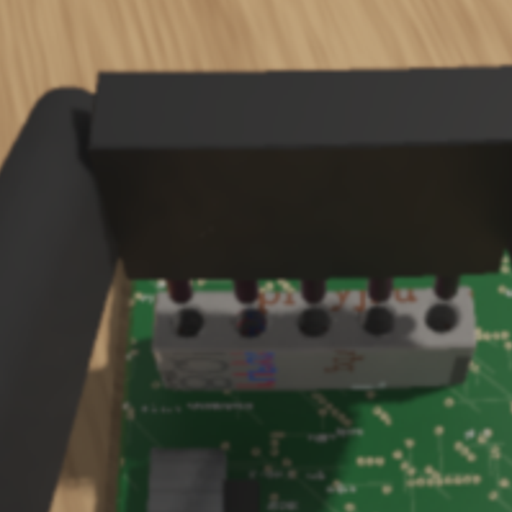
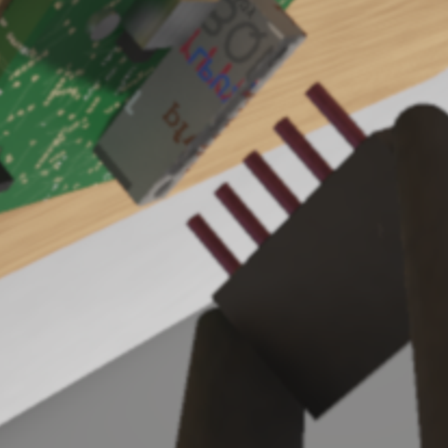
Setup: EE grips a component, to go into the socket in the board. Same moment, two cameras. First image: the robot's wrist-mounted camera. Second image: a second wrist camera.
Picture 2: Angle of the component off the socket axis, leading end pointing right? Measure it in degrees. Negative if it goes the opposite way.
0
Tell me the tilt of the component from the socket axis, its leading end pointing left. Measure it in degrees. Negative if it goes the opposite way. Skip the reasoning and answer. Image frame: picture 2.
0
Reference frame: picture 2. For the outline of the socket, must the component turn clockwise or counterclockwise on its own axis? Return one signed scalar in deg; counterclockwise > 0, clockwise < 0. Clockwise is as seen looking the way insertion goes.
0
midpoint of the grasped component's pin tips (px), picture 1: (313, 293)
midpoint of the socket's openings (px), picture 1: (314, 320)
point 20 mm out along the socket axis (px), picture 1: (312, 246)
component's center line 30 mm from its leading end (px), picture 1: (311, 162)
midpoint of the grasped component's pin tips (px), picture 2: (249, 155)
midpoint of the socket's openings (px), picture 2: (220, 124)
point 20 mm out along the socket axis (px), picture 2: (299, 215)
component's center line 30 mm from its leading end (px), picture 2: (370, 296)
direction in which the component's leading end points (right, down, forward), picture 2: [-0.65, -0.76, 0.08]
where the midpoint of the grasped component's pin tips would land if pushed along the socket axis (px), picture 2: (221, 124)
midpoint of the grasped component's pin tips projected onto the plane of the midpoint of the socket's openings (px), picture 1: (313, 317)
